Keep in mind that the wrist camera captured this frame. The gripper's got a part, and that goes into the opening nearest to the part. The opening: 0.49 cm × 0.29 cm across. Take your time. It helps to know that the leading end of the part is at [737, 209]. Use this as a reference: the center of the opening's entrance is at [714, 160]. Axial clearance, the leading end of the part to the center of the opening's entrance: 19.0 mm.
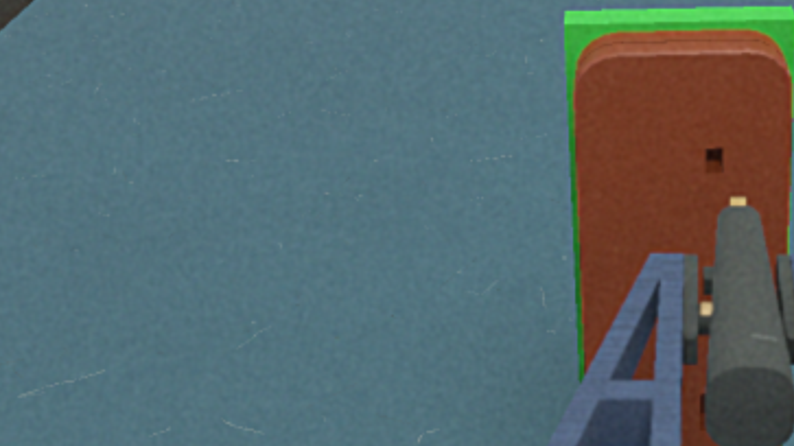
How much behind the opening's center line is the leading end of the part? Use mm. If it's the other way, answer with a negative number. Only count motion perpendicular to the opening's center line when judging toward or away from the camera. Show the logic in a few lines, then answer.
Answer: Leading end at [737, 209], opening at [714, 160]
Gap along the axis ≈ 19.0 mm
Pushed straight in, it lands at [726, 150]
Its miss has a component of 8.4 px toward the viewer
Scale that way ≈ 5.19 px/mm
Offset = 8.4 / 5.19 = 1.6 mm
So: -1.6
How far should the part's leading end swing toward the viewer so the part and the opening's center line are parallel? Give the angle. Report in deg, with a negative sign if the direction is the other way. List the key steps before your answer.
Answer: Leading end at [737, 209]
30 mm back along its center line: [745, 332]
If it were straight, that would be at [760, 332]
The difference has a component of 2.4 px toward the viewer
At about 6.45 px/mm, that's 2.4 / 6.45 = 0.4 mm
Its tail end leans asin(0.4 / 30) = 1° that way, so its leading end points away from the viewer
So: +1
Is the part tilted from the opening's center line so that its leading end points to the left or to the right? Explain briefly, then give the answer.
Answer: Leading end at [737, 209]
30 mm back along its center line: [745, 332]
If it were straight, that would be at [760, 332]
The difference has a component of 14.6 px to the left
At about 7.76 px/mm, that's 14.6 / 7.76 = 1.9 mm
Its tail end leans asin(1.9 / 30) = 4° that way, so its leading end points to the right
So: right
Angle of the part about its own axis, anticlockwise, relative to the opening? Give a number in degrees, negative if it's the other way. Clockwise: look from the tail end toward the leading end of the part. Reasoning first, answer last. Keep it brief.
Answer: Across its leading end, its midline runs from [730, 209] to [745, 209]
Matched to the opening, that would run from [730, 209] to [745, 209]
So it's rolled about 0°
So: 0
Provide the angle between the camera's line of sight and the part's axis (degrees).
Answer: 31°
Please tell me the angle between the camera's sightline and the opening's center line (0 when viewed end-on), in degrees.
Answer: 29°
